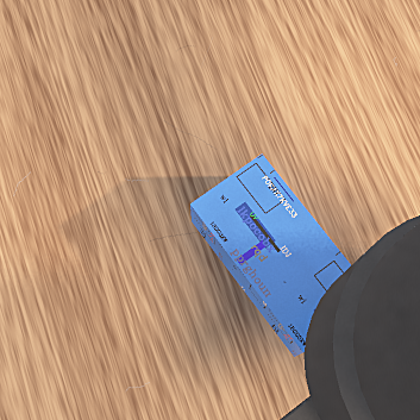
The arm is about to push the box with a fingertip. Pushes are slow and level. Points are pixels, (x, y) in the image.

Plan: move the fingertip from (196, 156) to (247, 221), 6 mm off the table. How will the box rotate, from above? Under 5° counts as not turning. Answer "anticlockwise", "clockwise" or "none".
none

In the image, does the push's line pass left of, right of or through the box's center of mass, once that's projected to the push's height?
Through it

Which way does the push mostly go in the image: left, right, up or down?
down
